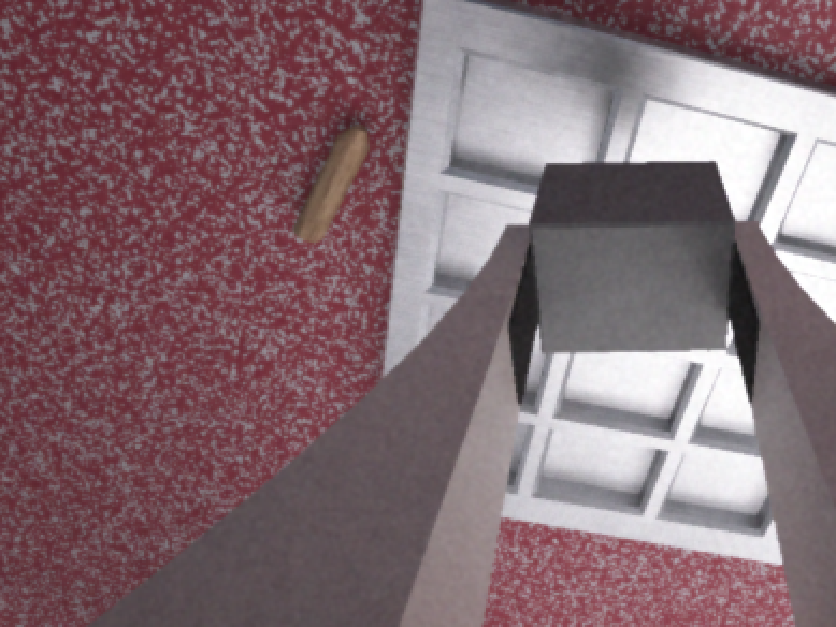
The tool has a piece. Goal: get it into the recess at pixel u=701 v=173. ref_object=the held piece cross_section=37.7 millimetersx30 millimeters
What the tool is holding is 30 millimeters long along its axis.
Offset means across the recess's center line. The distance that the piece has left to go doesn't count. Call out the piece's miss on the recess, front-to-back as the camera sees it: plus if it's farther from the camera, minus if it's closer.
-7.8 mm

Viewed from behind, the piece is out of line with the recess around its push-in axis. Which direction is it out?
Counterclockwise

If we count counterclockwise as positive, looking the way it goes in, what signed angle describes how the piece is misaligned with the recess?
16°

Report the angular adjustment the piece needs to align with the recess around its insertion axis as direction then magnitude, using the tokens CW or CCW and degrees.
CW 16

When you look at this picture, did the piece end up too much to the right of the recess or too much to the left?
left

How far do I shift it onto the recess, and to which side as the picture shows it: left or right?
19.2 mm to the right
